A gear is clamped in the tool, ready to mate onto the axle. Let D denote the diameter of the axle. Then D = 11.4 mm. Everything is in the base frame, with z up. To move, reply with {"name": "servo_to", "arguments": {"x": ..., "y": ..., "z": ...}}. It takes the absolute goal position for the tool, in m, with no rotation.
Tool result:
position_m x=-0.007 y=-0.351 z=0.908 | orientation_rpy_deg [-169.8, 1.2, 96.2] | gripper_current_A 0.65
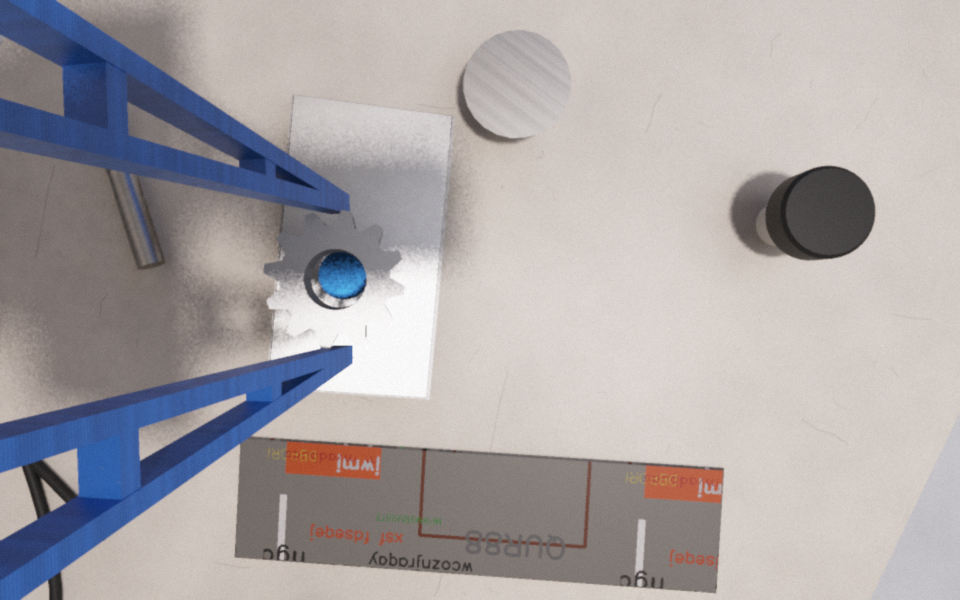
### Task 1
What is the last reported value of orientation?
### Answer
[-169.8, 1.2, 96.2]
